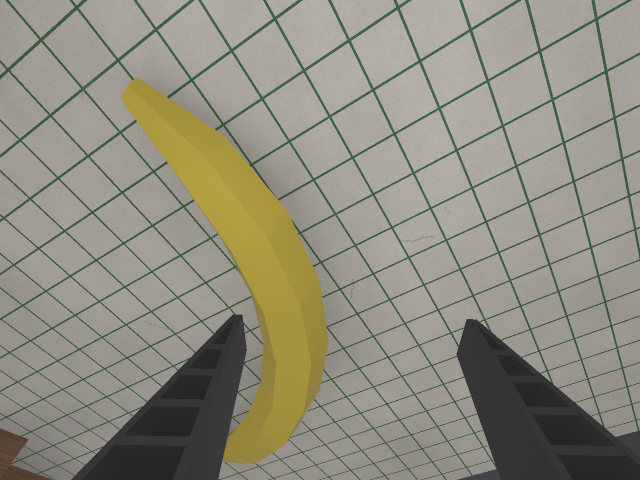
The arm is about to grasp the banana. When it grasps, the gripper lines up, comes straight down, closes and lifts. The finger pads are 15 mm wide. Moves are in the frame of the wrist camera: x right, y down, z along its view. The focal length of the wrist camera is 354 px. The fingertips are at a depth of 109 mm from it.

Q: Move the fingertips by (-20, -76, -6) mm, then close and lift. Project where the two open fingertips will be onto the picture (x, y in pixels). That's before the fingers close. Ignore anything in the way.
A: (173, 80) and (402, 83)

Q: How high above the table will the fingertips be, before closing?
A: 2 mm

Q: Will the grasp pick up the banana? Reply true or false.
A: false

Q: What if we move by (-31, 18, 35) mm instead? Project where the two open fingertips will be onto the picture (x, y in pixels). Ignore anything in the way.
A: (187, 354) and (350, 357)

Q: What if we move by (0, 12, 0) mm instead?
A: (244, 372) and (461, 377)
